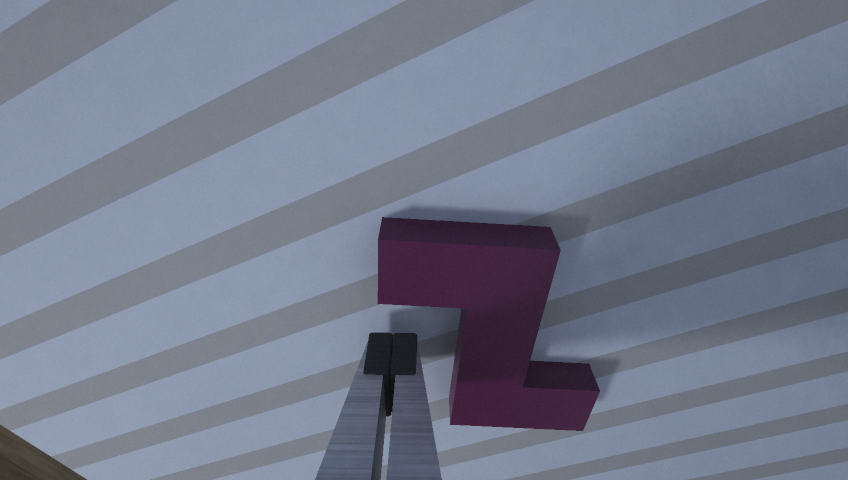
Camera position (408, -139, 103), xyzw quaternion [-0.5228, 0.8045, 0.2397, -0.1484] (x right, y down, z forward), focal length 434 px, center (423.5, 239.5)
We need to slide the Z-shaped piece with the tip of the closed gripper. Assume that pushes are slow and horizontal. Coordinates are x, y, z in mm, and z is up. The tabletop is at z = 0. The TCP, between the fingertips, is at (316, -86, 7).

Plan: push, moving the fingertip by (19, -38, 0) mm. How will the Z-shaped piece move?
It slides, and turns clockwise by about 25° (seen from above).

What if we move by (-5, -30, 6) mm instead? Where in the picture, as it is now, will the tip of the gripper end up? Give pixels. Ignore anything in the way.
(491, 352)

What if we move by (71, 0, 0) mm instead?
(260, 161)
